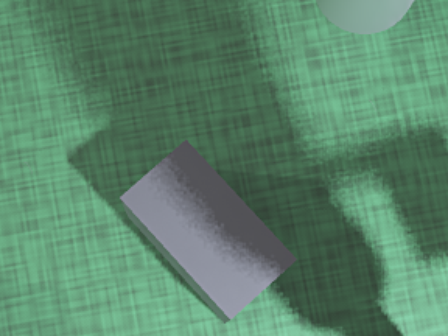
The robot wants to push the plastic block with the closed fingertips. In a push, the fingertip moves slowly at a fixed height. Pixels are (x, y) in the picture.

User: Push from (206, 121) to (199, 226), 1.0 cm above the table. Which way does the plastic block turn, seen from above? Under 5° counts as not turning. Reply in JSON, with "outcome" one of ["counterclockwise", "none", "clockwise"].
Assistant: {"outcome": "counterclockwise"}
